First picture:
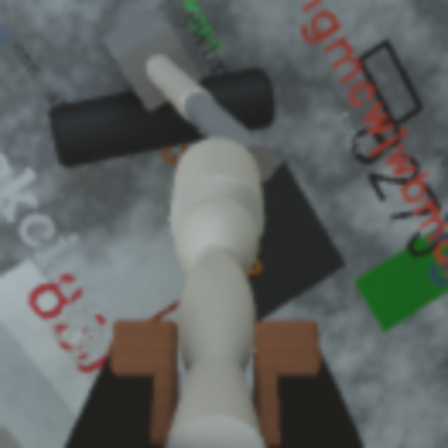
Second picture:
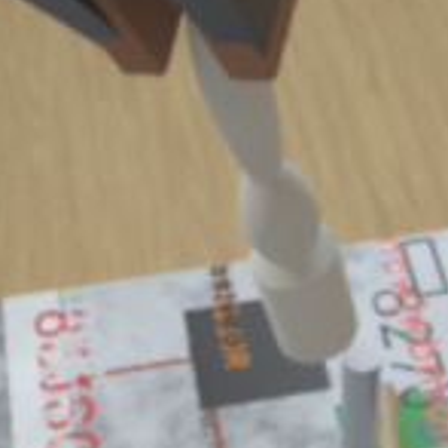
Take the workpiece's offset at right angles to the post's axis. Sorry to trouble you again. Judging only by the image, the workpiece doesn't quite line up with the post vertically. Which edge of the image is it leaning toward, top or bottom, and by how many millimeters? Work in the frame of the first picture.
Bottom, 1.0 mm

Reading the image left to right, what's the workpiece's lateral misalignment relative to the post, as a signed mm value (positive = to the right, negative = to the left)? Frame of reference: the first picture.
-8.2 mm

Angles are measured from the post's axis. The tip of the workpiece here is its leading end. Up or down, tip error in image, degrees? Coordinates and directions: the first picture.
Up 6°

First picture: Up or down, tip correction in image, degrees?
Down 6°

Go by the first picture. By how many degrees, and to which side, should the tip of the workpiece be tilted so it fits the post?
11° to the left

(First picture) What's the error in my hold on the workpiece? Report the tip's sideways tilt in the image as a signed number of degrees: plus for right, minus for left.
11°

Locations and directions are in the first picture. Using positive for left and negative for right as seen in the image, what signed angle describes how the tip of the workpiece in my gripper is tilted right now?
-11°
